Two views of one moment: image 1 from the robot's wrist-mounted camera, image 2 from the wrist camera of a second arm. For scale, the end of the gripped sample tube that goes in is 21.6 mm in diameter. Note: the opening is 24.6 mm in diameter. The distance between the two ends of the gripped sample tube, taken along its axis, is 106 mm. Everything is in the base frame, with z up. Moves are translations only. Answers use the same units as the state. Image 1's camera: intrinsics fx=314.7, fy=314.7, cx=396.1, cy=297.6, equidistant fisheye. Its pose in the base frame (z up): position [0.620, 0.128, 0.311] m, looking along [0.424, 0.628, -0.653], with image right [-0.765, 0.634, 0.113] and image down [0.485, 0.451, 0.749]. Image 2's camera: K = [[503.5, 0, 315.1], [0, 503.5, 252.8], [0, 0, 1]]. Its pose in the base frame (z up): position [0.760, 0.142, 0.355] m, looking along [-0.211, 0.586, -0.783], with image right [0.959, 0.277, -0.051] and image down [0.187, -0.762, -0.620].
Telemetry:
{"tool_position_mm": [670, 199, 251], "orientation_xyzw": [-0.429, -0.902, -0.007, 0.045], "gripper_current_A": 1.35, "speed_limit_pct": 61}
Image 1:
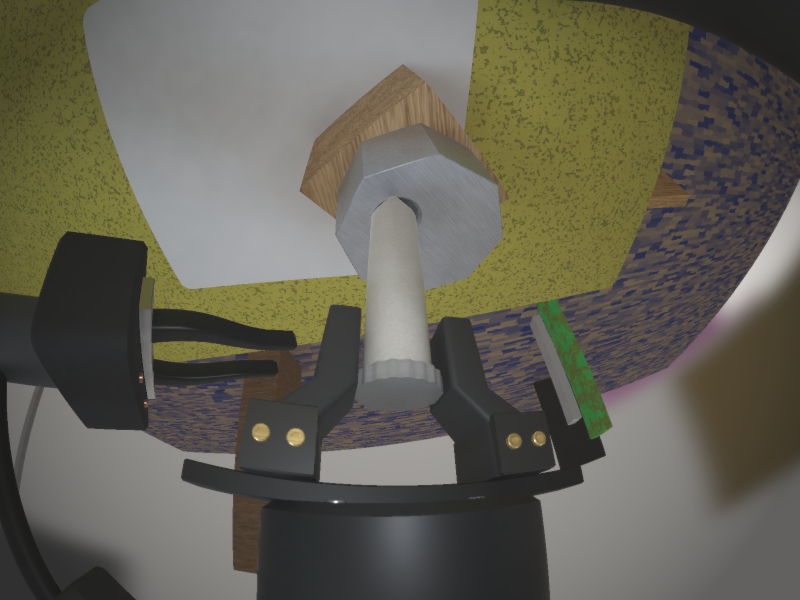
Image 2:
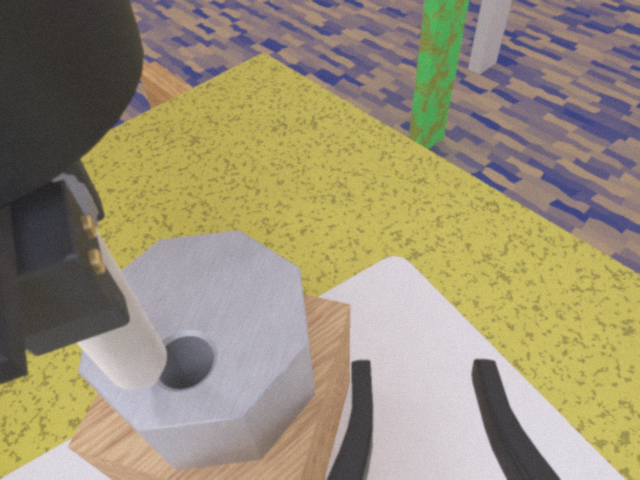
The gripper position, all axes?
[670, 199, 251]
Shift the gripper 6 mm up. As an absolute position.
[670, 199, 257]
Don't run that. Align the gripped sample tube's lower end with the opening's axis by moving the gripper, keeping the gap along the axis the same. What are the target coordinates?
[677, 212, 251]
